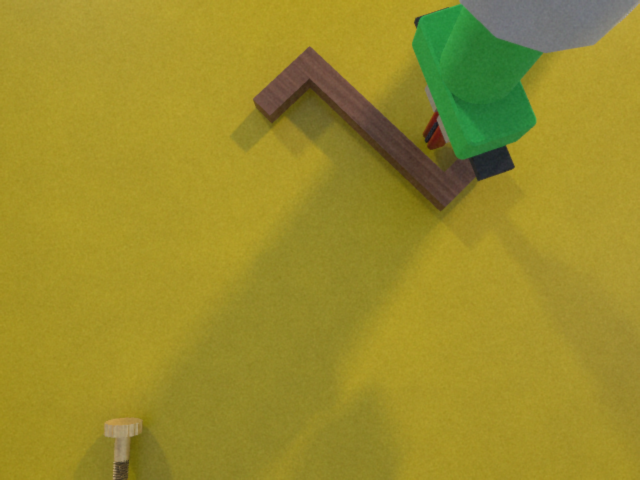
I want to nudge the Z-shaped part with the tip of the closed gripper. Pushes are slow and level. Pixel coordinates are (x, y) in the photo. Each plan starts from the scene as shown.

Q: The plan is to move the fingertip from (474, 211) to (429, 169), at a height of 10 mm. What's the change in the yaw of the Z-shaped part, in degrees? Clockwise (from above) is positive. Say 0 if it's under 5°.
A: 0

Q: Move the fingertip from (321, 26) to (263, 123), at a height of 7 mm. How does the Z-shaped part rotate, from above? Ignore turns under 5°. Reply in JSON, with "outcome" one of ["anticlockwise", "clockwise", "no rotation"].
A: {"outcome": "anticlockwise"}

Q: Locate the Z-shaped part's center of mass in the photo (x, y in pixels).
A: (374, 128)

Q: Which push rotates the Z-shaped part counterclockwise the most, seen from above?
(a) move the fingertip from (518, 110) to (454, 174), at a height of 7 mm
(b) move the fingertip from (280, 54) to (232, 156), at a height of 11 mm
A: (b)

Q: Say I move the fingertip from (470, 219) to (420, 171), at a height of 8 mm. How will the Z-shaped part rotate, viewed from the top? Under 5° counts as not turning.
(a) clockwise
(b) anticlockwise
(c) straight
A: c

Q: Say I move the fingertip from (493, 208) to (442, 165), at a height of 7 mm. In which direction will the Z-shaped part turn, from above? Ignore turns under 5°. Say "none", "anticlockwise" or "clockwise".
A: none

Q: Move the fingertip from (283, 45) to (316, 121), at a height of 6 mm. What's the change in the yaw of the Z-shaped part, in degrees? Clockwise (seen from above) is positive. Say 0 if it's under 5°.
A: -14

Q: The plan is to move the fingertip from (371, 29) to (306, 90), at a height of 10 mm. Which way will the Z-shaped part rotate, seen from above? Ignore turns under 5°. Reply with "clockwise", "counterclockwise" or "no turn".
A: counterclockwise

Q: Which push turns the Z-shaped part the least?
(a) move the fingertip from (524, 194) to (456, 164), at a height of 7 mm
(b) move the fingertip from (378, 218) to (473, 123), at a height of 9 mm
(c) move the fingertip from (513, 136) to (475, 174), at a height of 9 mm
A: (a)

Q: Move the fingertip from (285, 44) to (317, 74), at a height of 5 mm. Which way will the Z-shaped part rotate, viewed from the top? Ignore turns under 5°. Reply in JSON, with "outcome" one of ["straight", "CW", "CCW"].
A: {"outcome": "straight"}

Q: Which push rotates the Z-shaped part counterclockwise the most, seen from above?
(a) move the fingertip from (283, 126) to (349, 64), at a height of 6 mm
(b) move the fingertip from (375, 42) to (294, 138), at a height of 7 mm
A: (b)
